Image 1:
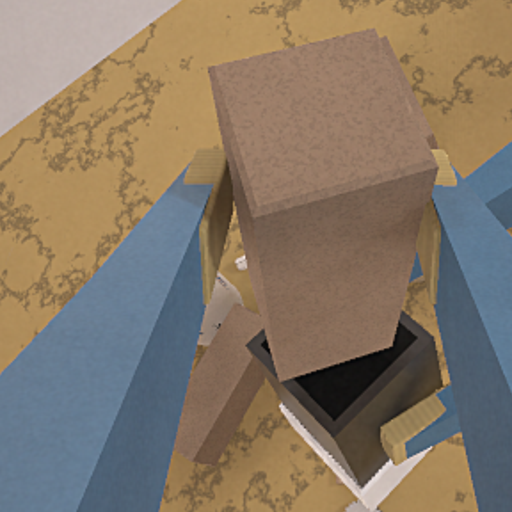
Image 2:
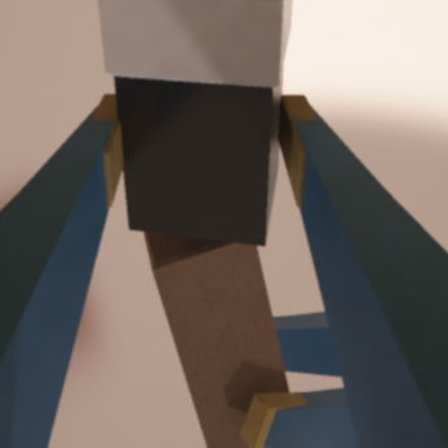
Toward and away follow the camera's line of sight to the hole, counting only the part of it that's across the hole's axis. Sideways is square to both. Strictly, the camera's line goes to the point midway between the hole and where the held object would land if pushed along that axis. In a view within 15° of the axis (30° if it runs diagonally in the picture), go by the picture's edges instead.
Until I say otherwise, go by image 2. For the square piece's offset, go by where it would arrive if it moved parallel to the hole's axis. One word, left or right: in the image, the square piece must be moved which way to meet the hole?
right
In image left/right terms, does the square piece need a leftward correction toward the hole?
No
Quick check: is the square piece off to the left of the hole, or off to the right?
It's off to the left.
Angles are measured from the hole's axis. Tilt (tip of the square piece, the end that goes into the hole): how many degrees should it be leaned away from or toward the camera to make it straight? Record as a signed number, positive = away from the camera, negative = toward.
-7°
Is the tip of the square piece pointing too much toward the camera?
No
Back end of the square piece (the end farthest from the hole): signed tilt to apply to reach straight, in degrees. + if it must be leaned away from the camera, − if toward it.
7°
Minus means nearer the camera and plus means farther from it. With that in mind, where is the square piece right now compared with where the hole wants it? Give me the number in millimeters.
+0.9 mm
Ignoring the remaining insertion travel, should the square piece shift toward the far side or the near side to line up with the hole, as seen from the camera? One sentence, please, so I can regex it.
It should shift toward the near side.
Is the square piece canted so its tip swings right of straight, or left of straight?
Left
